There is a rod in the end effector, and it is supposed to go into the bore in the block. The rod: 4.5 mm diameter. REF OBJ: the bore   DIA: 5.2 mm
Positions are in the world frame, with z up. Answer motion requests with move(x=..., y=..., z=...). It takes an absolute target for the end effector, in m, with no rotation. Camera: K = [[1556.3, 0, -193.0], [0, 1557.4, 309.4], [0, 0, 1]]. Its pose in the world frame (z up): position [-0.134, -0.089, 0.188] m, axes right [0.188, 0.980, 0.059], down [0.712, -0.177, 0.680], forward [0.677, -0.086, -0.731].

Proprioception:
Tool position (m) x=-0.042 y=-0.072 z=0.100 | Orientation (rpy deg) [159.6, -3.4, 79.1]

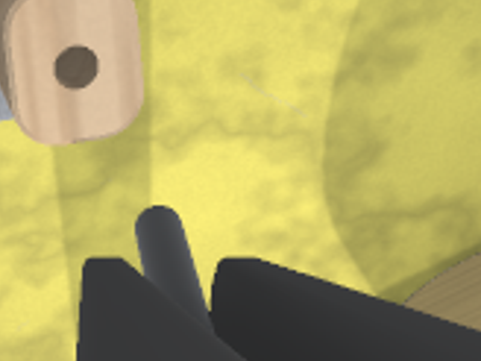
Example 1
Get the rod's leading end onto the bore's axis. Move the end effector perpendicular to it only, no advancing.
move(x=-0.049, y=-0.074, z=0.097)
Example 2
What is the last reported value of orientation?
[159.6, -3.4, 79.1]
